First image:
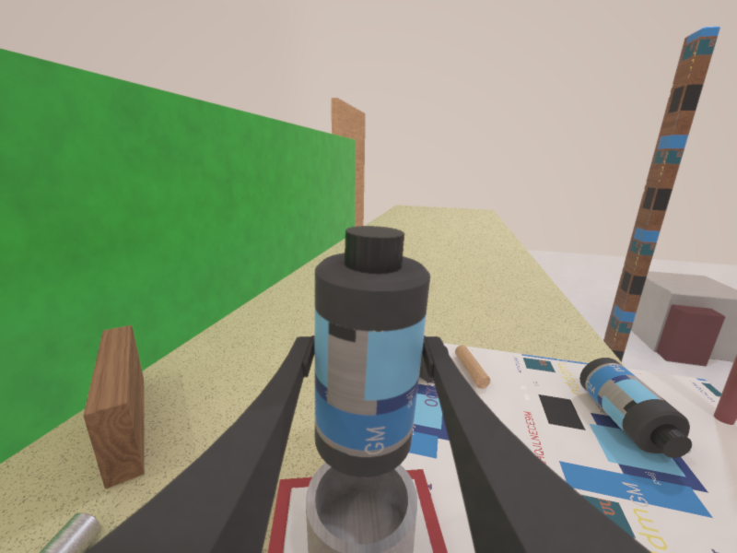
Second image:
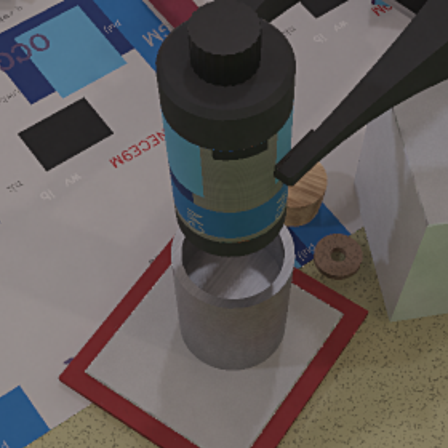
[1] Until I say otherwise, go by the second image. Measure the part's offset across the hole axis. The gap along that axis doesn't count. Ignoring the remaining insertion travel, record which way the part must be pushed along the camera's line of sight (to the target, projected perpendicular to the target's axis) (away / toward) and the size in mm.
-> Away, 1 mm

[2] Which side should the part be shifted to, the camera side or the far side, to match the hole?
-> The far side, 1 mm.

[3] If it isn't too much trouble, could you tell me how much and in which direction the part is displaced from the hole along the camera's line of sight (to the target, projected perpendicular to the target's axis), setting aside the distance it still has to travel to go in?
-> 1 mm toward the camera
